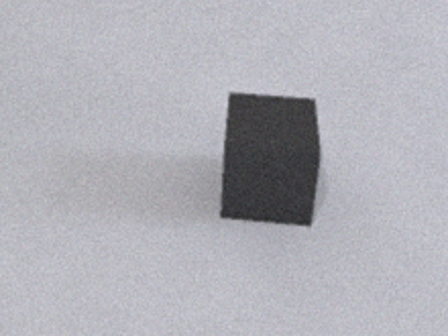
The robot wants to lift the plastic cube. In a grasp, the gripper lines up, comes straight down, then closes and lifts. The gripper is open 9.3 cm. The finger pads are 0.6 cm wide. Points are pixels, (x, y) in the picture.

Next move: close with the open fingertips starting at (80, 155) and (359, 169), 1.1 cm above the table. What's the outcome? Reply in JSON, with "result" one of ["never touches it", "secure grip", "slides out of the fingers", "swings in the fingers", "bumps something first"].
{"result": "secure grip"}
